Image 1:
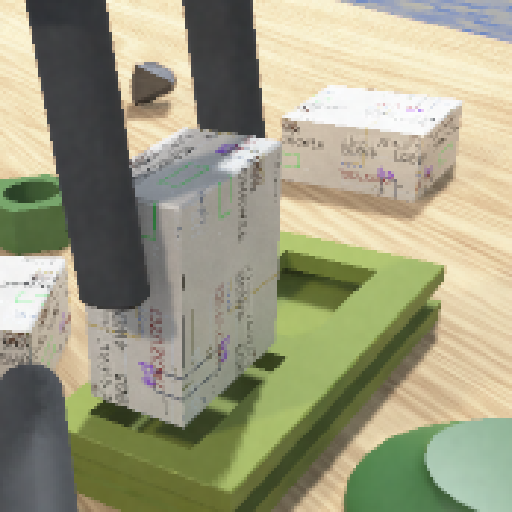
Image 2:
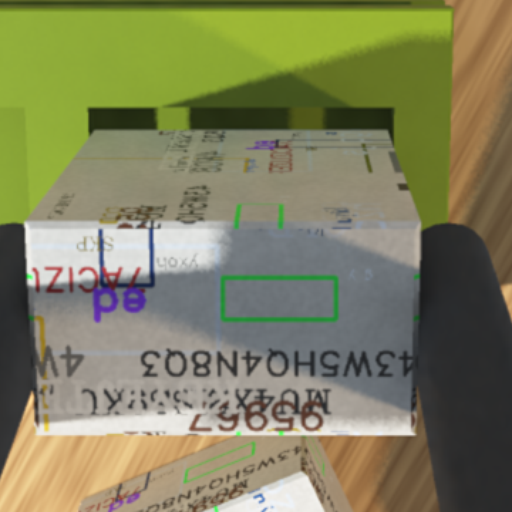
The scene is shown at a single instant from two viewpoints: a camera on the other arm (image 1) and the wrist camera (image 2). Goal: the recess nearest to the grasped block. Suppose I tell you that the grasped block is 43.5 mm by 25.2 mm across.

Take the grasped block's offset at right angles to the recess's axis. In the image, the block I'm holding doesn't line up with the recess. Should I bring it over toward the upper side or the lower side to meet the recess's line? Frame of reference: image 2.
upper
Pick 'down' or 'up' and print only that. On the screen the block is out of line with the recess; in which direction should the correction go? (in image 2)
up
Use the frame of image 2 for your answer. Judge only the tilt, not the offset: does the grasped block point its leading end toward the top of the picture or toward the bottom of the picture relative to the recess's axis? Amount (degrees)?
0°
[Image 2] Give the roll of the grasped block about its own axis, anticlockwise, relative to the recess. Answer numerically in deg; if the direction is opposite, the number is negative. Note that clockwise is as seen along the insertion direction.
0
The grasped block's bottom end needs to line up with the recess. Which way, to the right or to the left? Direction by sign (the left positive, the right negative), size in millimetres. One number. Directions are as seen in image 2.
0
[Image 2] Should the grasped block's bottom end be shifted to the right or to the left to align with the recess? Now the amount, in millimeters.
0 mm
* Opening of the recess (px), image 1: (190, 384)
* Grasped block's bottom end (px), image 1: (185, 370)
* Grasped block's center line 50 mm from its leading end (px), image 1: (183, 178)
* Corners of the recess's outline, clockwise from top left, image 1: (88, 412), (189, 329), (287, 357), (191, 450)
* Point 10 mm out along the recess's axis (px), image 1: (189, 349)
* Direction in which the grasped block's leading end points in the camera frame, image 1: [0.09, 0.87, 0.48]
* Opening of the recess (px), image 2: (241, 197)
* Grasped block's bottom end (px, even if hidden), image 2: (241, 211)
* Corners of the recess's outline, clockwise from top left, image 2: (87, 107), (394, 107), (391, 284), (93, 284)
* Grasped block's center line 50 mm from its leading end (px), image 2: (225, 321)
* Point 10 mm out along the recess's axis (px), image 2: (239, 213)
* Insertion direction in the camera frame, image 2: [0.00, -0.22, 0.97]
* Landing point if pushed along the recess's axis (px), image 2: (242, 205)
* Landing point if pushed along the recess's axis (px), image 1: (185, 383)
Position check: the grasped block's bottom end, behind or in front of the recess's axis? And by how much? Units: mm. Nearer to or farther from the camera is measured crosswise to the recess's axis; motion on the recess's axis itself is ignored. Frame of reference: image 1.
Behind, 1 mm
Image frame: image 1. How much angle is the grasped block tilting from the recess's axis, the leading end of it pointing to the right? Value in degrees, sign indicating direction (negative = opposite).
0
